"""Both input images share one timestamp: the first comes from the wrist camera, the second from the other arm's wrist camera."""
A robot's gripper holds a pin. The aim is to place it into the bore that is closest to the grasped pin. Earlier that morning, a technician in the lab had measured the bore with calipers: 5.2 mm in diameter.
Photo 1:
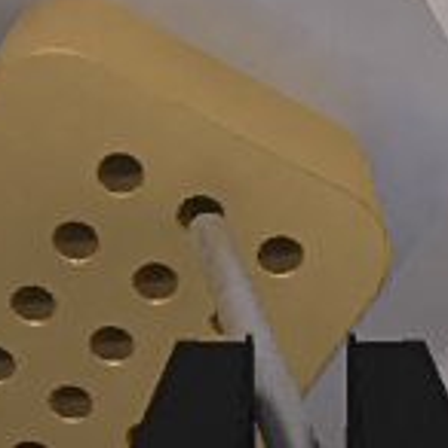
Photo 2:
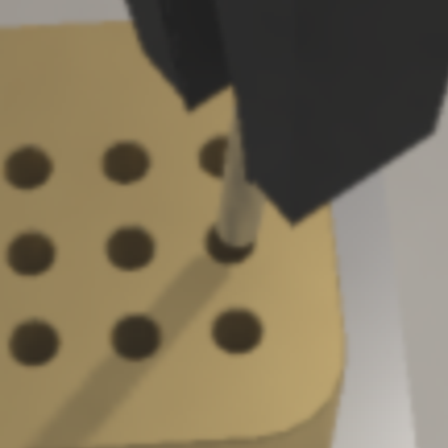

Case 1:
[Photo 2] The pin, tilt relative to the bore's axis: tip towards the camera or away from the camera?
Away

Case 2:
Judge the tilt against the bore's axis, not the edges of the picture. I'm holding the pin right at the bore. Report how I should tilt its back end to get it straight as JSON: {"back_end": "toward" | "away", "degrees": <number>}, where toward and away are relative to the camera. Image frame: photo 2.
{"back_end": "away", "degrees": 11}

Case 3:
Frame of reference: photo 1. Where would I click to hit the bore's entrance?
[200, 217]

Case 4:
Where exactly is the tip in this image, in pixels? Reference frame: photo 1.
[208, 229]

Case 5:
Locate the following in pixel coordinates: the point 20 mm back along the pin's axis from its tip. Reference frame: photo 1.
[243, 321]

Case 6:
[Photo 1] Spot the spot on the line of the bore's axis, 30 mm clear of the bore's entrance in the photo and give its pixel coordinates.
[197, 344]

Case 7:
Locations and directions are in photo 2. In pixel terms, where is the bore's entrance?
[229, 241]

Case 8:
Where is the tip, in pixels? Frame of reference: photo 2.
[237, 226]

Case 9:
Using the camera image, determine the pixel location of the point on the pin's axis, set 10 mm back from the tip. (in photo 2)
[244, 191]

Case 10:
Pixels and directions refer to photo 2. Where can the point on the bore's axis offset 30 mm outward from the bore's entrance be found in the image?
[232, 76]

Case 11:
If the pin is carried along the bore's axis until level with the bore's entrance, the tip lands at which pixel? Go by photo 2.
[237, 245]

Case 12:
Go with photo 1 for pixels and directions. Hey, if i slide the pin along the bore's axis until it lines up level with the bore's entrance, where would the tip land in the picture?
[208, 214]

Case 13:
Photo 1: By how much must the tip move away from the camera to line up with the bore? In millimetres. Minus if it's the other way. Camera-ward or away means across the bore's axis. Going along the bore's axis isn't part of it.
0
